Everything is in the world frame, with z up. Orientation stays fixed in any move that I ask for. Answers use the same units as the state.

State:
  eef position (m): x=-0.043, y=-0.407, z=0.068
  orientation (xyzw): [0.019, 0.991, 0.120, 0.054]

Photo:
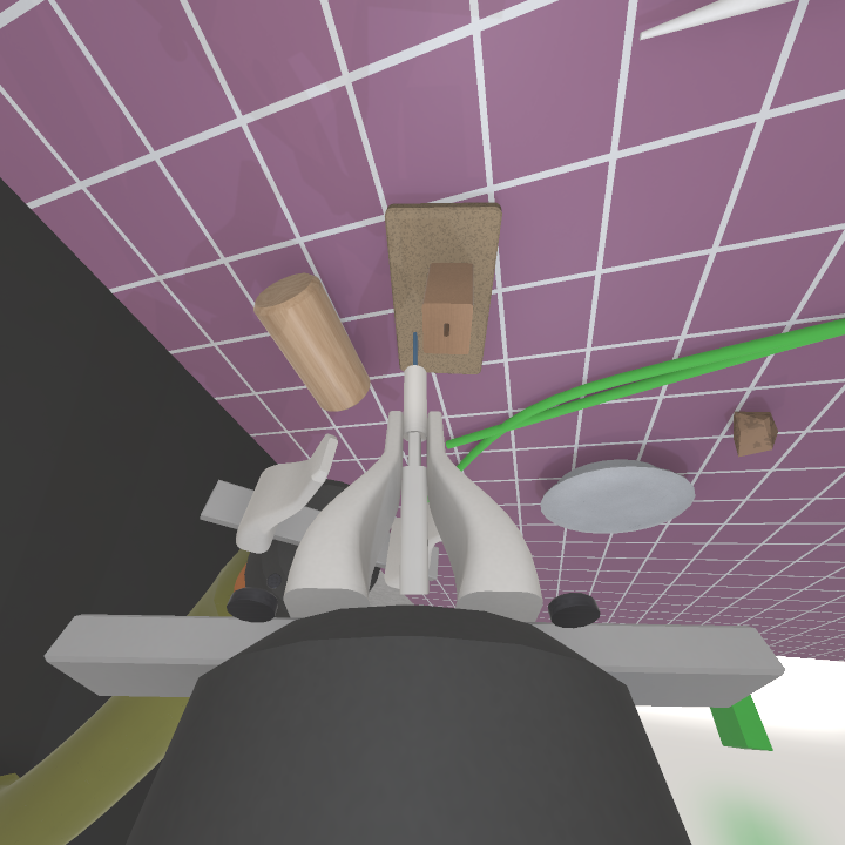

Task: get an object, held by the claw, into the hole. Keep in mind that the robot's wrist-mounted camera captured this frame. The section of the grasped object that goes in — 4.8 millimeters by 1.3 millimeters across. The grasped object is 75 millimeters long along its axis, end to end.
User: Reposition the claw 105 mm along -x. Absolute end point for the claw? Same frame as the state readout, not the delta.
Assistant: x=-0.148, y=-0.407, z=0.068
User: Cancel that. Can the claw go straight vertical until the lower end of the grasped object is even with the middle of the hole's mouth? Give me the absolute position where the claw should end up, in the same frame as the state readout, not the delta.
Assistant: x=-0.043, y=-0.407, z=0.064
